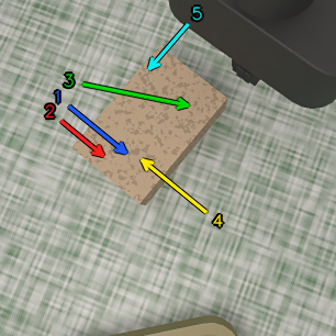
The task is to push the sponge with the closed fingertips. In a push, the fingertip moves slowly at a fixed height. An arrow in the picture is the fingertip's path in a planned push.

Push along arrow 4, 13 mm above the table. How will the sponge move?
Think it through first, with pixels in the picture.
The push goes from (205, 211) to (142, 160).
In the picture, it goes mostly left.
The center of mass is at (152, 127).
The push's line passes below the center of mass.
Pushing left, below the center of mass, turns it clockwise.
Answer: It slides, and turns clockwise by about 25° (seen from above).
